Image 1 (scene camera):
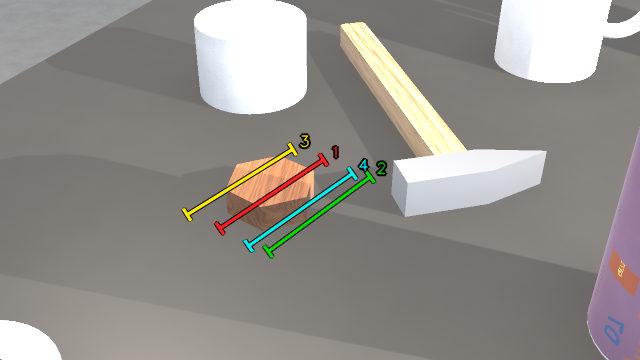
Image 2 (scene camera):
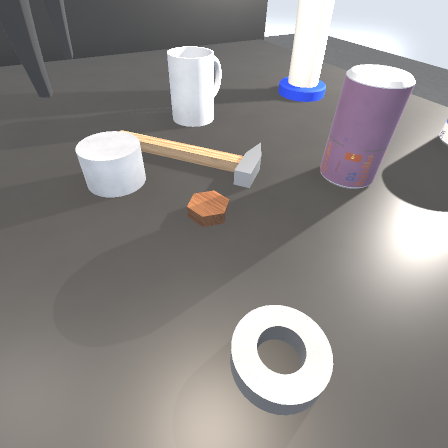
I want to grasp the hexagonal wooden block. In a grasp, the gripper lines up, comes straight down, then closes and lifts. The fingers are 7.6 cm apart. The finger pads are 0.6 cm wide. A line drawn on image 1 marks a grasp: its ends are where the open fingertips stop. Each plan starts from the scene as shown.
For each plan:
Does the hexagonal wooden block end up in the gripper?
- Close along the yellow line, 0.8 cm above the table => No.
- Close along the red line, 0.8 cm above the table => Yes.
